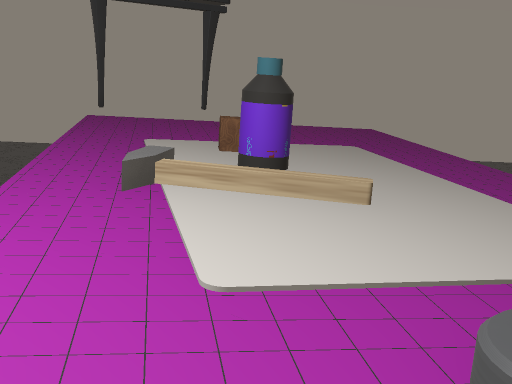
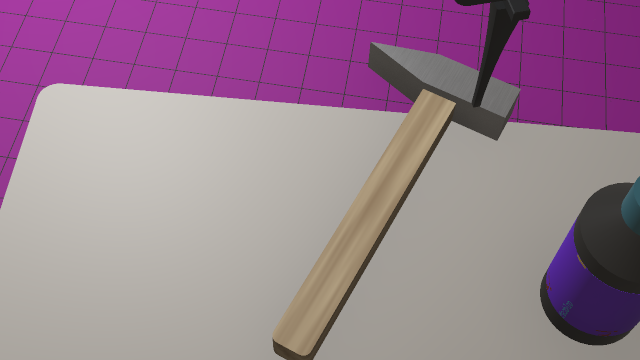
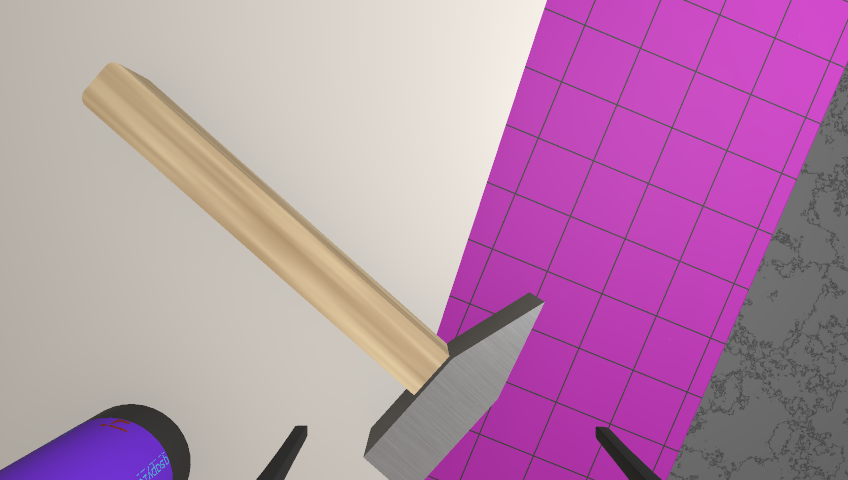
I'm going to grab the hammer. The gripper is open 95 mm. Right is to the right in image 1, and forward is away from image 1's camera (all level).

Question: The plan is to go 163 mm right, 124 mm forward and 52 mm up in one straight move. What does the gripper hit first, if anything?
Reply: Nothing
